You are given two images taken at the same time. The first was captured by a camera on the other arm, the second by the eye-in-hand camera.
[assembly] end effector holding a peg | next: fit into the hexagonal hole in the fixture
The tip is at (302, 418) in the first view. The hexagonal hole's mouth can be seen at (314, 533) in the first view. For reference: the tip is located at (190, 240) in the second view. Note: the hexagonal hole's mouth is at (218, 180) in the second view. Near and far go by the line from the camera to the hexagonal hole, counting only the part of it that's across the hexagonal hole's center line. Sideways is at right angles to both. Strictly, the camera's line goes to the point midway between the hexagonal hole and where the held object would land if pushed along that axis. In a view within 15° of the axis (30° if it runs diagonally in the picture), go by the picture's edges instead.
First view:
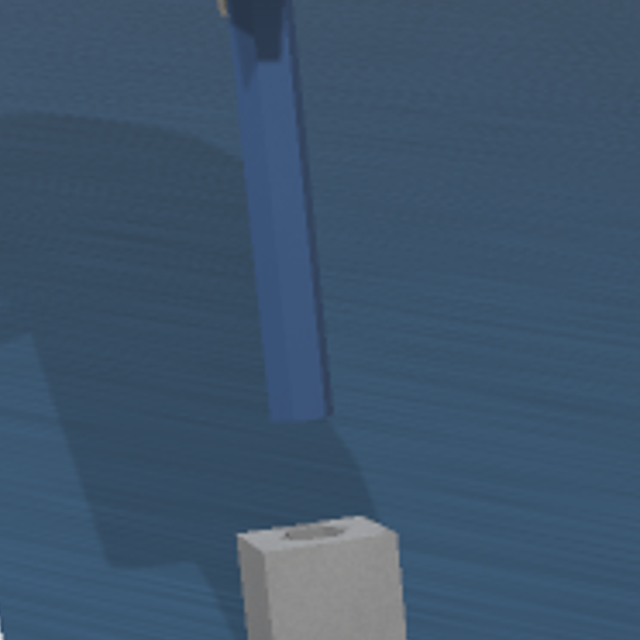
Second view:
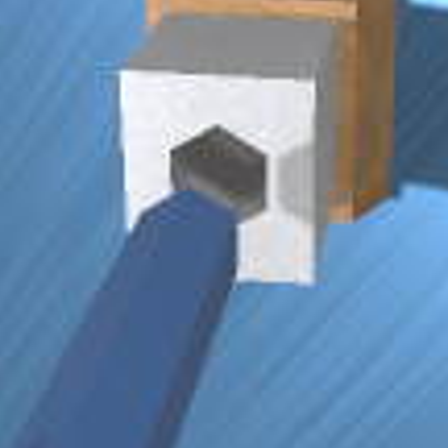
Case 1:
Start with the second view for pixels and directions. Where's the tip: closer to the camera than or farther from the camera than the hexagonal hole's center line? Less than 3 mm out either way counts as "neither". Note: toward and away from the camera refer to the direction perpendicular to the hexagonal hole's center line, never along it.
neither

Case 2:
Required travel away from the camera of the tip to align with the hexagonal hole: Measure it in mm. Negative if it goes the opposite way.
0.0

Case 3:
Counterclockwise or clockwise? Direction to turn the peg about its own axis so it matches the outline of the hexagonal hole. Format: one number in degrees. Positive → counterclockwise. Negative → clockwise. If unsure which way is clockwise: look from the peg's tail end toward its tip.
-1.3

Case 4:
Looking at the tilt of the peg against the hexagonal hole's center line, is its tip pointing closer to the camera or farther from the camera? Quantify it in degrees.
0.0°
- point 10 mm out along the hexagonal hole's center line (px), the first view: (307, 467)
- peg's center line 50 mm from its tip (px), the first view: (267, 72)
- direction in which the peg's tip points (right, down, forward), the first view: [0.11, 0.98, 0.16]
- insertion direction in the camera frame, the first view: [0.11, 0.98, 0.17]
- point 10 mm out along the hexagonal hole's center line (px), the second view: (203, 213)
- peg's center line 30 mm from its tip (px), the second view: (128, 380)
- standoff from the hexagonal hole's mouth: 17.4 mm
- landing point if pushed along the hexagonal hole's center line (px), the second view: (219, 180)
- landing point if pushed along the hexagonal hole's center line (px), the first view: (314, 533)

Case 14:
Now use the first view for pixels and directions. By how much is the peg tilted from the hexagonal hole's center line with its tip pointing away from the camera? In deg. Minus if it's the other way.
-0.6
